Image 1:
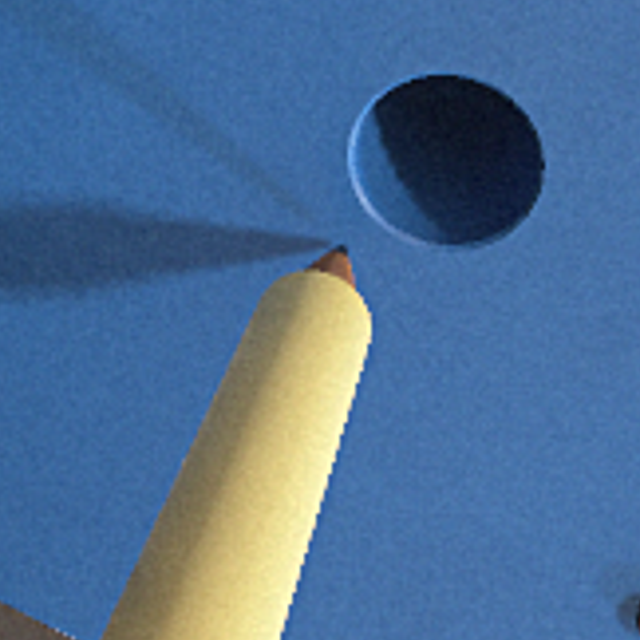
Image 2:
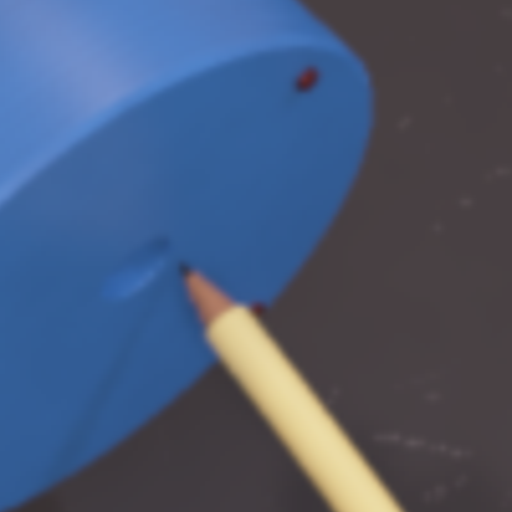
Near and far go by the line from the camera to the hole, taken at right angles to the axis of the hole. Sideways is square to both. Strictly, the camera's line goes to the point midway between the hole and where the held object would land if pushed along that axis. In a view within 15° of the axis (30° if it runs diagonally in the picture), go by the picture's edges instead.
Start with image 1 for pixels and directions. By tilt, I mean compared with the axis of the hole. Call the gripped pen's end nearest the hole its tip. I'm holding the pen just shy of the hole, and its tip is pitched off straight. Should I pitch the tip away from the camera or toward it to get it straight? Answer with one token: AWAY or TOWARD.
TOWARD
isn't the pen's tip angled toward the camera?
no
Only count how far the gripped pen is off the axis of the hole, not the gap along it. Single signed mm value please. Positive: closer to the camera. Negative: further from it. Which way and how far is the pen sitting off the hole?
-10.0
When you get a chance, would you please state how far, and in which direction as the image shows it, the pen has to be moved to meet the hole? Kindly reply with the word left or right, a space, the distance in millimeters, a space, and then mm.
right 6.0 mm
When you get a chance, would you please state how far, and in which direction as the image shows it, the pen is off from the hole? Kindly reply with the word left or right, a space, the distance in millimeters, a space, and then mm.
left 6.0 mm
